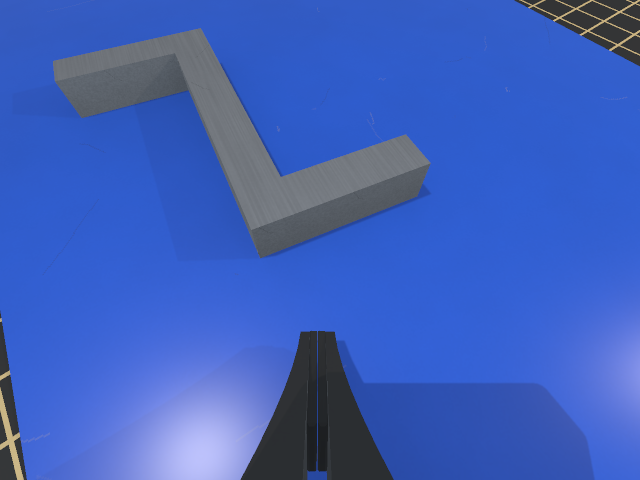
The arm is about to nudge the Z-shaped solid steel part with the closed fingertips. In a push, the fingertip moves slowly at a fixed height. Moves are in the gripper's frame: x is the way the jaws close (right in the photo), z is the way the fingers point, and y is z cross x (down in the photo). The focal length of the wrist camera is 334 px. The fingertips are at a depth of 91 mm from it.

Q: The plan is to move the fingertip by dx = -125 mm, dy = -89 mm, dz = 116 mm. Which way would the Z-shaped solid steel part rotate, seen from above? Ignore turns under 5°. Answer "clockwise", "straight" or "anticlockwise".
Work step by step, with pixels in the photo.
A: The push goes from (317, 350) to (66, 46).
In the photo, it goes mostly up.
The center of mass is at (225, 125). Projected to the push's height, it's at (227, 132).
The push's line passes left of the center of mass.
Pushing up, left of the center of mass, turns it clockwise.
Answer: clockwise
